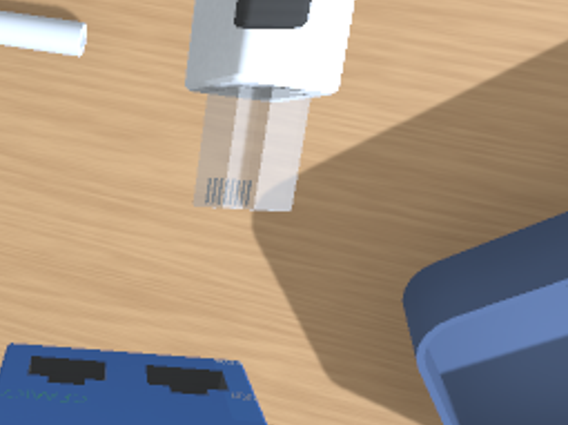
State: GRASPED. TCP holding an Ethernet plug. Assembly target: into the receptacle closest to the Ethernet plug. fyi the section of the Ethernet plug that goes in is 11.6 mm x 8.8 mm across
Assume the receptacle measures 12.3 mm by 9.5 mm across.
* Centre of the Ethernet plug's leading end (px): [241, 209]
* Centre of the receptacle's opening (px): [185, 377]
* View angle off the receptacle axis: 66°
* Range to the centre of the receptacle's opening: 11.5 cm
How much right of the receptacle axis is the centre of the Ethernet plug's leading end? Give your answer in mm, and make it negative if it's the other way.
3.5
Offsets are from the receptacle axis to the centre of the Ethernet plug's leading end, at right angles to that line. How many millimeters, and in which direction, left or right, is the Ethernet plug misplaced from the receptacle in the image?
3.5 mm, right
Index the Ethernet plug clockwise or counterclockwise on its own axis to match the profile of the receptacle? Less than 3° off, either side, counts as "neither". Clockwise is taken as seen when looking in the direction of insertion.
Clockwise
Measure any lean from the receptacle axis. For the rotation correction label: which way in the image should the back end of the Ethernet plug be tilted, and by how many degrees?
Right, 2°
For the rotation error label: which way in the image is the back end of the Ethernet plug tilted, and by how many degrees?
Left, 2°
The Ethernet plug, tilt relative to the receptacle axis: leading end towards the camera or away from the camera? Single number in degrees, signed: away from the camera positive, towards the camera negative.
-11
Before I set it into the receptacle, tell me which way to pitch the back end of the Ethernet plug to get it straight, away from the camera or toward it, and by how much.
Toward the camera by 11°
